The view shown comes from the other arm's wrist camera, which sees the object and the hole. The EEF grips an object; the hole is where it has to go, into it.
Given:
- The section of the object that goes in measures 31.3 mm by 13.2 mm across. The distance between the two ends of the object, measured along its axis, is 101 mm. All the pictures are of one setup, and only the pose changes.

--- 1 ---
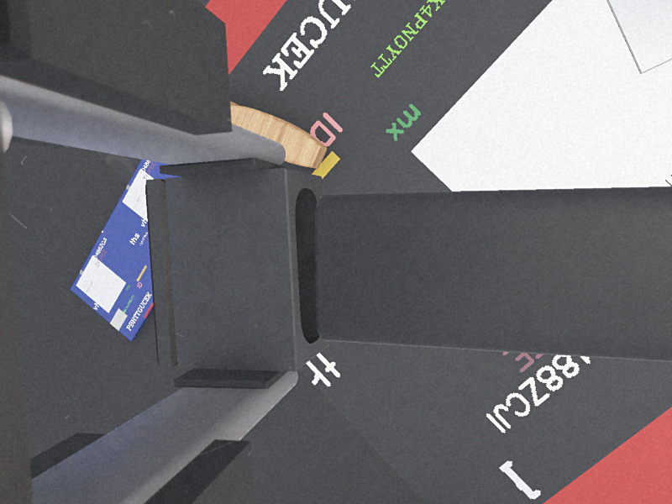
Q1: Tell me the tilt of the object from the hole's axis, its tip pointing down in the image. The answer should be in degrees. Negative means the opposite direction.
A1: -3
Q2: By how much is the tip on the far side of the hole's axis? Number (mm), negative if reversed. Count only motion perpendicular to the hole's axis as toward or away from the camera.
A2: -3.9
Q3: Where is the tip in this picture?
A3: (324, 267)
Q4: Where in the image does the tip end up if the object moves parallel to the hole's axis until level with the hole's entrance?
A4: (304, 267)
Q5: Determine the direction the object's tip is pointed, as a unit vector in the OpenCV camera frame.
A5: [-0.96, -0.01, 0.29]

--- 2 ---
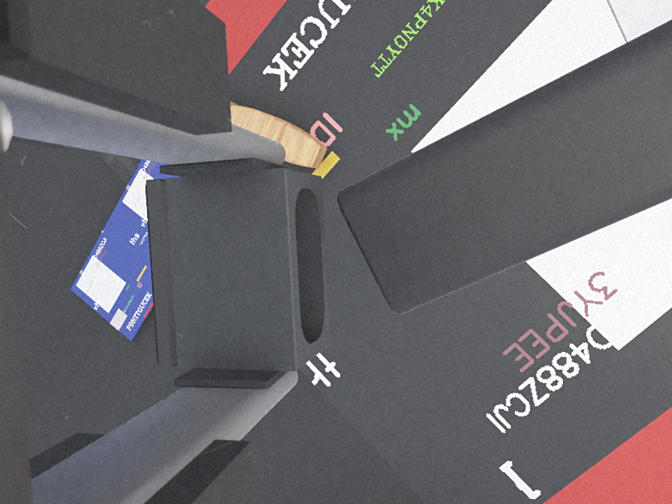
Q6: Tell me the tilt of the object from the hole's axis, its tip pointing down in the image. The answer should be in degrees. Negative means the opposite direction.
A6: +23
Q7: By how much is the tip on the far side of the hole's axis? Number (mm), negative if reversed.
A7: +5.3
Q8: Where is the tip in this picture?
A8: (368, 253)
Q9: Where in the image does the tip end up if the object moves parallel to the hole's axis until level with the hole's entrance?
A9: (318, 255)
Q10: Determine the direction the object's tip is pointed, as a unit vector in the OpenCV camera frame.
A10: [-0.87, 0.42, 0.27]

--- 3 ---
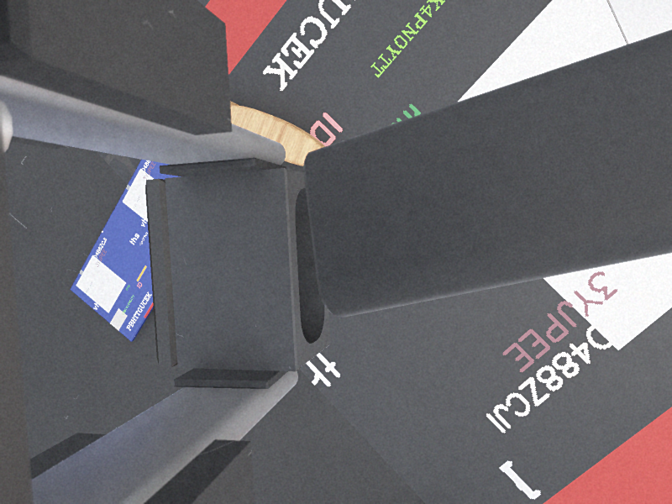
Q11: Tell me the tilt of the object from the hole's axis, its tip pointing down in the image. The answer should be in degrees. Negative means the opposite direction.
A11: +11
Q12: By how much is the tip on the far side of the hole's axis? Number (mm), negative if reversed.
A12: -19.5
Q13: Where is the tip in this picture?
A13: (324, 233)
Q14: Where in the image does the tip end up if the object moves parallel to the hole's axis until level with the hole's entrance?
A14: (275, 236)
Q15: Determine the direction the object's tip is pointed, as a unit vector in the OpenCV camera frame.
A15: [-0.89, 0.22, 0.39]

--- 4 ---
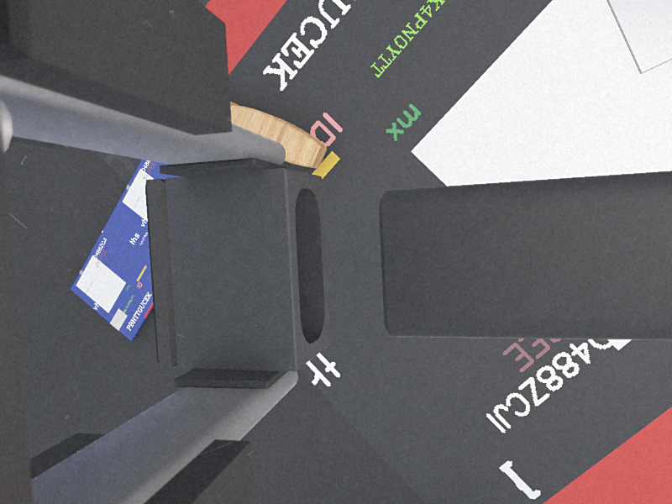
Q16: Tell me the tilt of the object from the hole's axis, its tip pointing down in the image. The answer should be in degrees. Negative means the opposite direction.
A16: 0
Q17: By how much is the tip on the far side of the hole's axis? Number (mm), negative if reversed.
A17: 0.0
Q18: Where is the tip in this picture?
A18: (386, 263)
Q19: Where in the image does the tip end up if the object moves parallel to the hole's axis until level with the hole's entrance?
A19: (310, 265)
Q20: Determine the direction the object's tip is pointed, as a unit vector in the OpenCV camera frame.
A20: [-0.96, 0.03, 0.29]

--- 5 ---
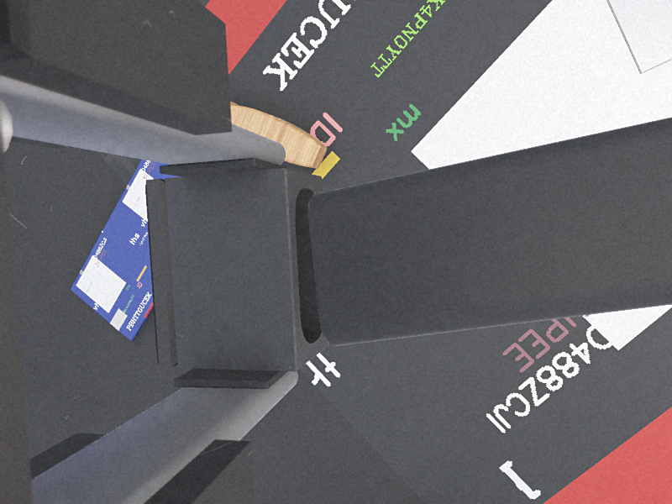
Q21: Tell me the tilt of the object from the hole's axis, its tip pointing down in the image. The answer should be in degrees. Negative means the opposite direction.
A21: +8
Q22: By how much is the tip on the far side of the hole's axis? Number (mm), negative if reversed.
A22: -9.1
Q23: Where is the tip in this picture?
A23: (323, 269)
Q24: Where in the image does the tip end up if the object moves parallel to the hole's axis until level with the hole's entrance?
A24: (296, 270)
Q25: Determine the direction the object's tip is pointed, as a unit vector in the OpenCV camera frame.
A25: [-0.94, 0.17, 0.30]

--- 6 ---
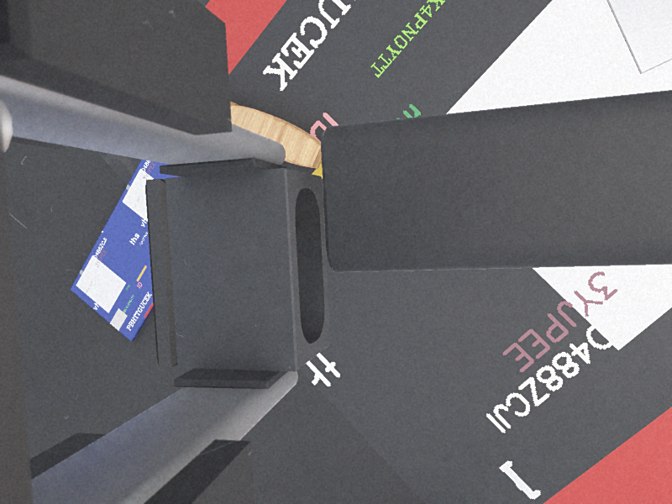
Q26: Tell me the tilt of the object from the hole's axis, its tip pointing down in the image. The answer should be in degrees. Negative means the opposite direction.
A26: 0
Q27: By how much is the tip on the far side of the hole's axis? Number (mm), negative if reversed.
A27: -1.9
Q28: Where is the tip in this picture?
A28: (331, 200)
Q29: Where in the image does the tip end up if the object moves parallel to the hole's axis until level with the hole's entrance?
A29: (304, 202)
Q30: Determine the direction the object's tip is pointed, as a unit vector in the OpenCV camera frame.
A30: [-0.96, 0.03, 0.29]

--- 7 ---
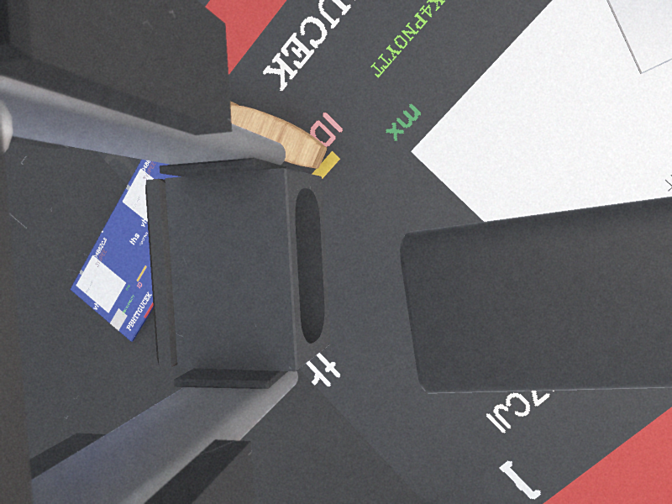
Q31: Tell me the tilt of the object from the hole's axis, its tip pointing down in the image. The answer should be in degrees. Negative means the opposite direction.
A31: +5
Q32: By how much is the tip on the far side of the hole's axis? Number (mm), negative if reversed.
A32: -8.6
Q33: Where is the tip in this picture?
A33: (415, 312)
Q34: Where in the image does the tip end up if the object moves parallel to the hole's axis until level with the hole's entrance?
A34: (297, 312)
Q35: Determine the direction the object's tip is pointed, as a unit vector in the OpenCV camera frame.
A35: [-0.93, 0.12, 0.36]

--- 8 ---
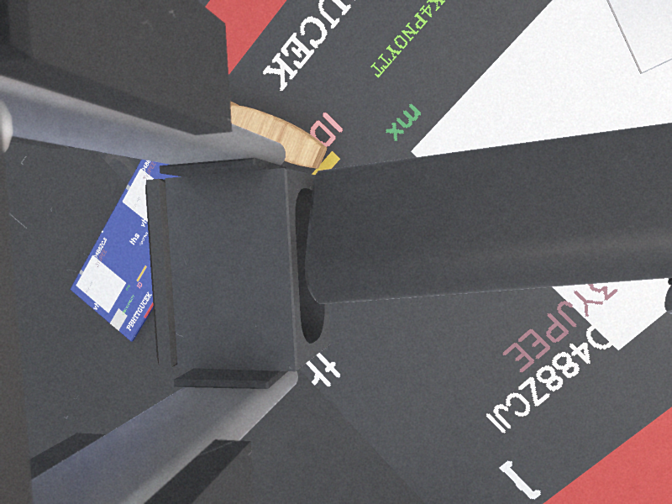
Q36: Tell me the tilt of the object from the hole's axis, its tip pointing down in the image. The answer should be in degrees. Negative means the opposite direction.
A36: +3
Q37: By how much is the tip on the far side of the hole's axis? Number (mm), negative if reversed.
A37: -4.0
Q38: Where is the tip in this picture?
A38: (316, 235)
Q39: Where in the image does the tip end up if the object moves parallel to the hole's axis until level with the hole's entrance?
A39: (303, 235)
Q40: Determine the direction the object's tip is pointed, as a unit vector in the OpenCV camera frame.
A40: [-0.97, 0.09, 0.24]
